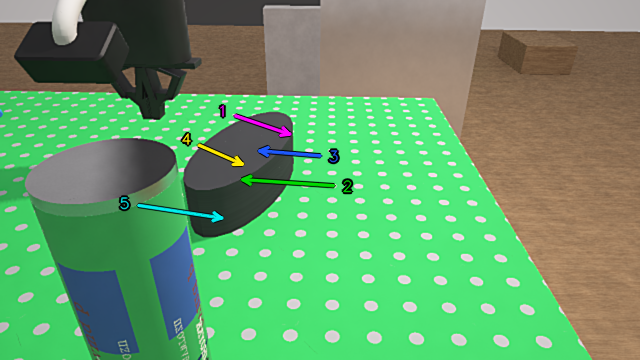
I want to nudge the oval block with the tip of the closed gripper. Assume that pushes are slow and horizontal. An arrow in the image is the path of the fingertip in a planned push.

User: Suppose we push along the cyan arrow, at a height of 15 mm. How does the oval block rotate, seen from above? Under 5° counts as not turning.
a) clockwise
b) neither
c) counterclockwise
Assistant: c
